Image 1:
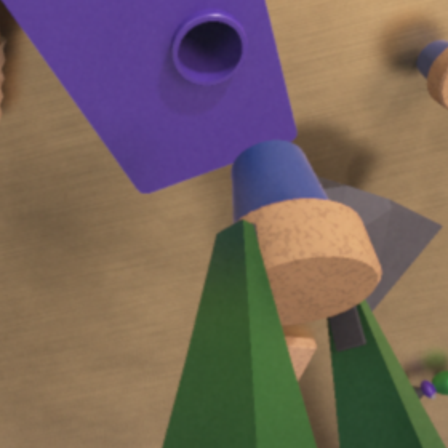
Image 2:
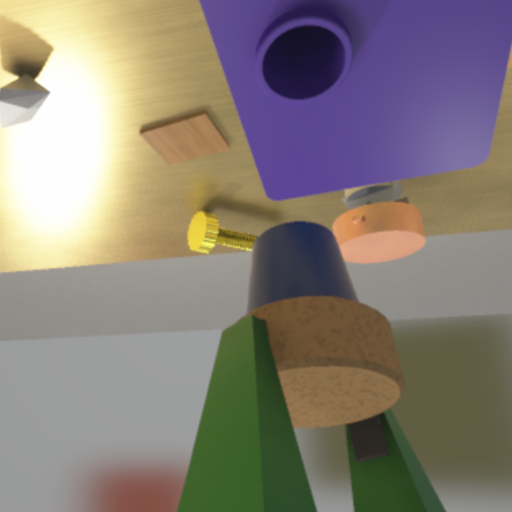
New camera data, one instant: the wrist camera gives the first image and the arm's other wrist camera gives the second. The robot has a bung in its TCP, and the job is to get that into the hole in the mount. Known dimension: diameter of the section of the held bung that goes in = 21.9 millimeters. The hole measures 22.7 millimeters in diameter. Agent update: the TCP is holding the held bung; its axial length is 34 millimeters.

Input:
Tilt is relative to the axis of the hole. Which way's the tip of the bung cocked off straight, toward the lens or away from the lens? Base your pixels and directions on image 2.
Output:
Away

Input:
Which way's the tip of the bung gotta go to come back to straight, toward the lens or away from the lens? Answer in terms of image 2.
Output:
Toward

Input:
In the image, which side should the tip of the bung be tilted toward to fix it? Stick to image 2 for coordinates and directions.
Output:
Right

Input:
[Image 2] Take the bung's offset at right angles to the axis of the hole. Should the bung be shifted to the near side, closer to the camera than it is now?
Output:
Yes

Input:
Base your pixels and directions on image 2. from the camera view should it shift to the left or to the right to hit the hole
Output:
to the right

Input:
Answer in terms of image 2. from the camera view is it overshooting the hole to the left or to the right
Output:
to the left
